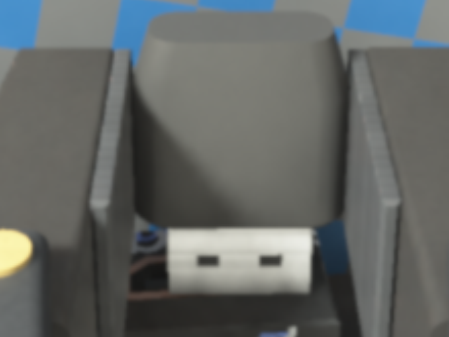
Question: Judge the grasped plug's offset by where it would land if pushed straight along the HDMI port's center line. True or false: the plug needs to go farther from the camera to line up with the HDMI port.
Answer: True

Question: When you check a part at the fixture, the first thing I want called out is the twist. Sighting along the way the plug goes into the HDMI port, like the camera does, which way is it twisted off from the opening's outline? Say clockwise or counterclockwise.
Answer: clockwise

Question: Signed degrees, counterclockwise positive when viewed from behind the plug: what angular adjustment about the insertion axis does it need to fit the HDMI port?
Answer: +5

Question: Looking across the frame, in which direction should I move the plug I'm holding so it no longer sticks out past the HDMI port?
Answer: To the left.
